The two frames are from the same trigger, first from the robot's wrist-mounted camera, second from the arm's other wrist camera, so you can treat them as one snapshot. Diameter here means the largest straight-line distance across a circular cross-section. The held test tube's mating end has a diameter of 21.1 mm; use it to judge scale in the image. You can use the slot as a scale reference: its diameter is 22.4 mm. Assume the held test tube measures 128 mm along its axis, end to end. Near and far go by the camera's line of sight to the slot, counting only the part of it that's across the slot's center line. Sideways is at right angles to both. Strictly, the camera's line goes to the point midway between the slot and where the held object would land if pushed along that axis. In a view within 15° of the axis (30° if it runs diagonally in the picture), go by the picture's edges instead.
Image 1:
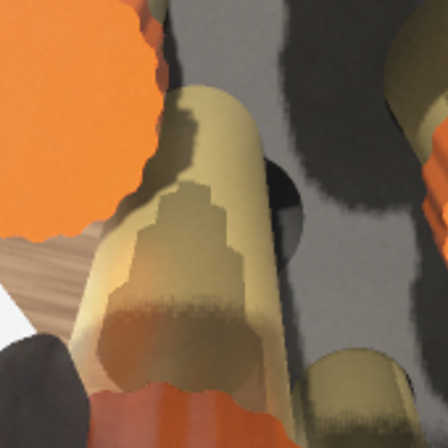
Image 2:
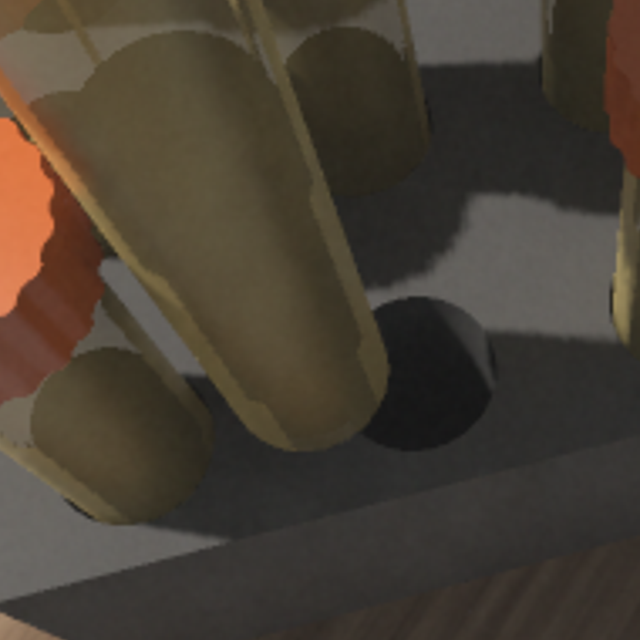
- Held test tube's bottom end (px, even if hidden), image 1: [193, 159]
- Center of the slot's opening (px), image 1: [234, 224]
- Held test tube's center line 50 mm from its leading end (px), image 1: [184, 266]
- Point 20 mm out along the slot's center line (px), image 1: [235, 264]
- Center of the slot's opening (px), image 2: [415, 372]
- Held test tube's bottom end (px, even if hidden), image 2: [310, 376]
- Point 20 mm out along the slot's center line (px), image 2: [399, 320]
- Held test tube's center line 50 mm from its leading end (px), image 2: [225, 217]
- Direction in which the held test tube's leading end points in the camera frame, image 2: [0.02, 0.39, 0.92]
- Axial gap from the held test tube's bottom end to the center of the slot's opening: 6.1 mm
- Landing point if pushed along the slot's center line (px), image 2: [317, 390]
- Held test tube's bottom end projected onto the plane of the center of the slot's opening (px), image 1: [194, 149]
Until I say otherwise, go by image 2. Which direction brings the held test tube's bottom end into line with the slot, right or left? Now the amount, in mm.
Right, 13.2 mm
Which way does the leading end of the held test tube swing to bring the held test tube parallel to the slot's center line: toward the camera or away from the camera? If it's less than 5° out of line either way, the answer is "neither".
neither
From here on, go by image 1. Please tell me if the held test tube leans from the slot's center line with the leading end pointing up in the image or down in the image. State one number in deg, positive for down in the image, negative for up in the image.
0
